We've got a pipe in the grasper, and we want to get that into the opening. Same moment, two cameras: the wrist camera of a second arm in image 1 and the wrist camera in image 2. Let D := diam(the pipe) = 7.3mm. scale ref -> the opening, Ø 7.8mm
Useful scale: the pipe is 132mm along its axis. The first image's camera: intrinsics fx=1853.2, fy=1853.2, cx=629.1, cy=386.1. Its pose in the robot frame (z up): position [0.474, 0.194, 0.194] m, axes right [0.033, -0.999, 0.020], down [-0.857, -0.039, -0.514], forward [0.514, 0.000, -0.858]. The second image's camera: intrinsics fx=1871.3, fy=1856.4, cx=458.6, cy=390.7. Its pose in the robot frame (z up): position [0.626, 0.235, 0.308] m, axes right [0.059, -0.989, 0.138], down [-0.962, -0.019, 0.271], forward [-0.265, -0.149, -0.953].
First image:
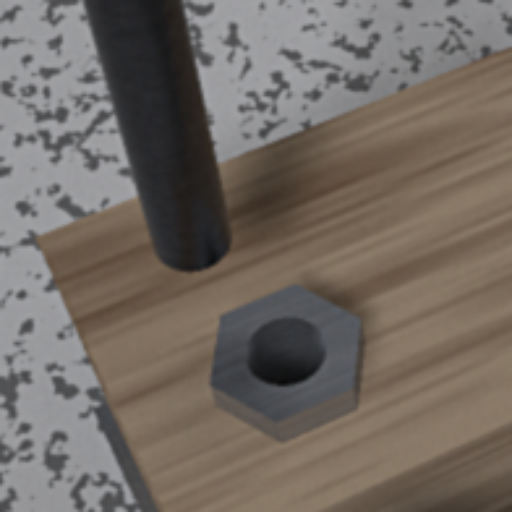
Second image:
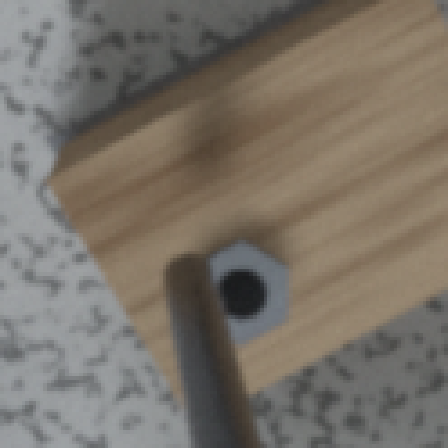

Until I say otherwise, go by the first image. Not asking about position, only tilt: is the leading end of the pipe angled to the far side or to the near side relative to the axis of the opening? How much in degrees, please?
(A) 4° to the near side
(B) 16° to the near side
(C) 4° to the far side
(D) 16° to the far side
C

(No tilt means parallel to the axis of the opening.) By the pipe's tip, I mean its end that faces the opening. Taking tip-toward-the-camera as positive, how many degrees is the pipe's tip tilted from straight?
-4 degrees

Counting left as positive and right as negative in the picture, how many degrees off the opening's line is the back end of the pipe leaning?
-2°

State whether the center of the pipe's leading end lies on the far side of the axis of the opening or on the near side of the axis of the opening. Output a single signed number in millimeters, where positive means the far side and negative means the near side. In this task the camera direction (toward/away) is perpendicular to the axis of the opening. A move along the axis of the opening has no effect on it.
7.0

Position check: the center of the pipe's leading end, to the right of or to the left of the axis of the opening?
left

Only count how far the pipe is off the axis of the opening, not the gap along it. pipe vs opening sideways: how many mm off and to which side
5.4 mm, left
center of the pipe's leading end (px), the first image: (192, 238)
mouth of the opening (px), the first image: (285, 351)
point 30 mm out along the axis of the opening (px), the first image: (234, 156)
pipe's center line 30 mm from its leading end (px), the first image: (141, 32)
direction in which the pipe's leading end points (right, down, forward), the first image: [-0.08, 0.46, 0.89]
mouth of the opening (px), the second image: (241, 294)
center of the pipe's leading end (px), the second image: (189, 278)
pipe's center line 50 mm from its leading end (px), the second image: (216, 399)
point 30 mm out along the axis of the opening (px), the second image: (247, 345)
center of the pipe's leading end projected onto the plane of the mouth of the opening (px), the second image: (189, 261)
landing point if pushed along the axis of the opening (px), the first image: (214, 307)

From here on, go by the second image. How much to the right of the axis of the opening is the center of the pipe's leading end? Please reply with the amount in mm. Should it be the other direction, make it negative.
-7.3
